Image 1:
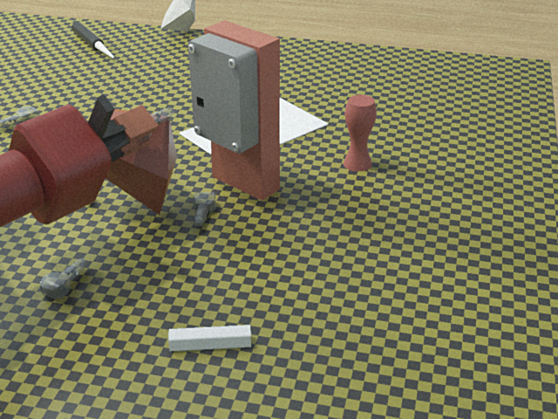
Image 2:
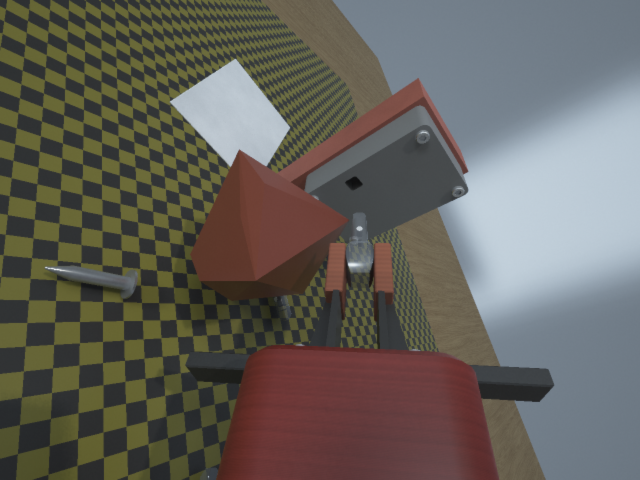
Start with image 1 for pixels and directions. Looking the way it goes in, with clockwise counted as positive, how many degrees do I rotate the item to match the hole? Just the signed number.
-34
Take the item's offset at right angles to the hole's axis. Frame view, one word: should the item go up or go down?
down
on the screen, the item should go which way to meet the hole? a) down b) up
a
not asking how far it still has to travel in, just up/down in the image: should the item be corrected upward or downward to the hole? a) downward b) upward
a
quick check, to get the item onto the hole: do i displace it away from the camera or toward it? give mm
away from the camera, 1.8 mm
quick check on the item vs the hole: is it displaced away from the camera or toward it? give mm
toward the camera, 1.8 mm
